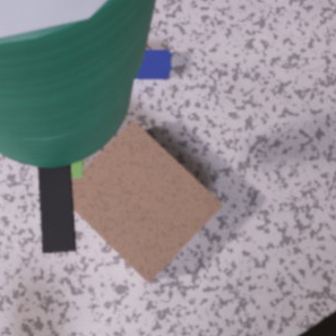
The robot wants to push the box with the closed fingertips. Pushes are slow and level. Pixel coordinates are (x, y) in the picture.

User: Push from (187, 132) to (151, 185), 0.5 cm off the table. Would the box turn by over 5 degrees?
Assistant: No
